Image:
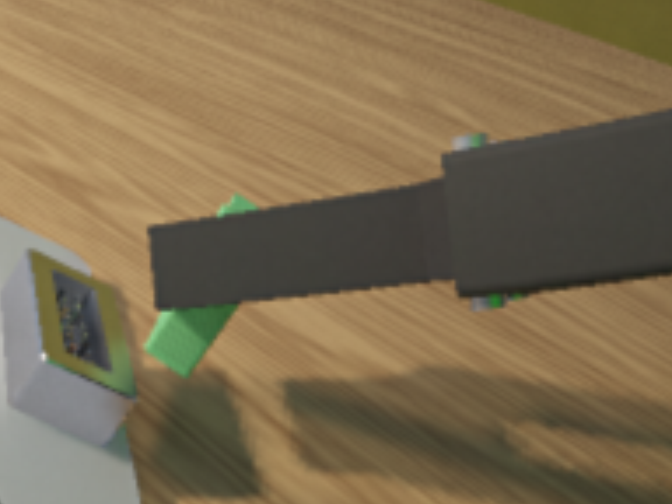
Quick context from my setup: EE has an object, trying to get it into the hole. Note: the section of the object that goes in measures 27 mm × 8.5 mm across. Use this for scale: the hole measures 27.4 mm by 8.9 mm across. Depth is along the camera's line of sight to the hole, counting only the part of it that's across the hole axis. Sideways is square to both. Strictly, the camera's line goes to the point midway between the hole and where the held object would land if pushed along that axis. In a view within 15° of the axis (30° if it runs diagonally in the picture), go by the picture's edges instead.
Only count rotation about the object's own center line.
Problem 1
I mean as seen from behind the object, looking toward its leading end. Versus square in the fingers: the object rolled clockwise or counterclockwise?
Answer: counterclockwise

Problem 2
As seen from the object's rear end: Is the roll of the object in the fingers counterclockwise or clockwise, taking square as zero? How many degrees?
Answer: counterclockwise, 23.8°

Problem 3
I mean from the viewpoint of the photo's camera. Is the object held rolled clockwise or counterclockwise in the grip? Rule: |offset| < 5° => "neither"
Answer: counterclockwise

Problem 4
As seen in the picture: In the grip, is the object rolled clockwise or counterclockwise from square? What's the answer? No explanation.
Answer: counterclockwise
